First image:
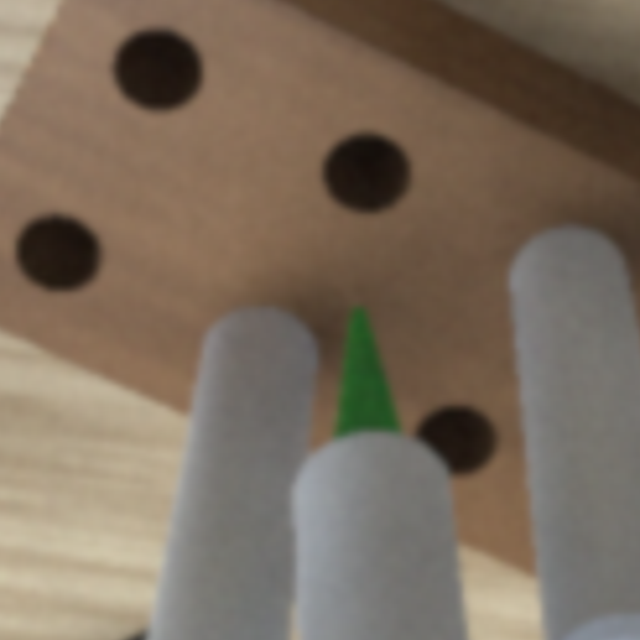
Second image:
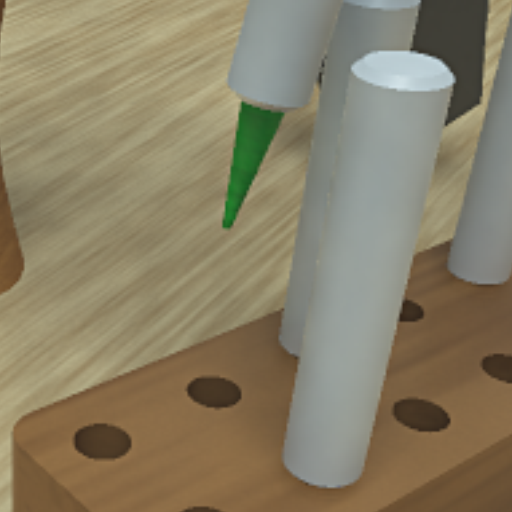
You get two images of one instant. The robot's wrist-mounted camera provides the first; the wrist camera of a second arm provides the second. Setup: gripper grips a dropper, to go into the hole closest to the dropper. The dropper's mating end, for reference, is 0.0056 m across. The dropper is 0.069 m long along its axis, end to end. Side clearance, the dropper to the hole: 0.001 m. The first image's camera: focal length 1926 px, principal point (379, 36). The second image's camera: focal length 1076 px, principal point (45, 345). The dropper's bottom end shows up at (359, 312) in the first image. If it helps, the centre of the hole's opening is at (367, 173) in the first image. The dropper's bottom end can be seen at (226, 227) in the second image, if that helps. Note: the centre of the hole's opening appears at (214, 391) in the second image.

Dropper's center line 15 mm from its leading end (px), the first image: (369, 457)
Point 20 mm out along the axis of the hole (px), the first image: (360, 292)
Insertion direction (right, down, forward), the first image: [0.02, -0.38, 0.93]
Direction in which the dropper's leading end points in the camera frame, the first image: [-0.06, -0.50, 0.86]
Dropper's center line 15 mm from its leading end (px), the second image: (260, 114)
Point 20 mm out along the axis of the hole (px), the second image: (230, 264)
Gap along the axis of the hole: 24.9 mm
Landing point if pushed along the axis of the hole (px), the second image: (206, 389)
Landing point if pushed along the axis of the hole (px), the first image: (367, 160)
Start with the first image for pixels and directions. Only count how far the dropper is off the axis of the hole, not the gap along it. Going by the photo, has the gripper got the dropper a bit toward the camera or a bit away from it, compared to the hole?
A bit toward the camera, 1.2 mm.
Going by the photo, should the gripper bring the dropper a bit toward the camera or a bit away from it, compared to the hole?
A bit away from the camera, 1.2 mm.
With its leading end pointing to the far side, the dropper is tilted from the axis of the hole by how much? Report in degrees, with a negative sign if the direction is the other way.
-7.9
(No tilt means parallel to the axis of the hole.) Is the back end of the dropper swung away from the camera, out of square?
Yes
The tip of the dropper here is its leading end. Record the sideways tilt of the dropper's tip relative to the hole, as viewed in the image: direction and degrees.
Left, 4.6°
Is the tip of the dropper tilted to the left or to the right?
The tip is tilted to the left.
